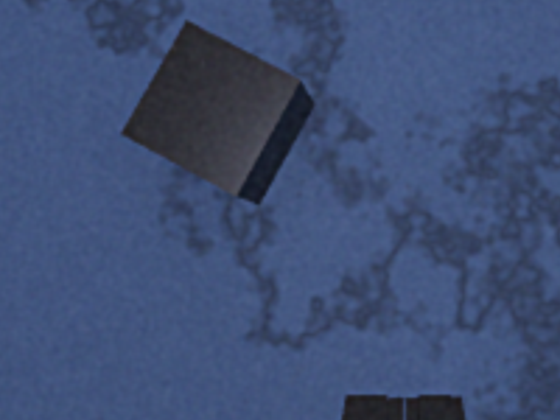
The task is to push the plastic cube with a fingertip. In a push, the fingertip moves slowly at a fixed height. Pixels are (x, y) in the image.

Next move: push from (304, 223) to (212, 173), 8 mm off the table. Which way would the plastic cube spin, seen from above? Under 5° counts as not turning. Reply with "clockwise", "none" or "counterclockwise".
clockwise
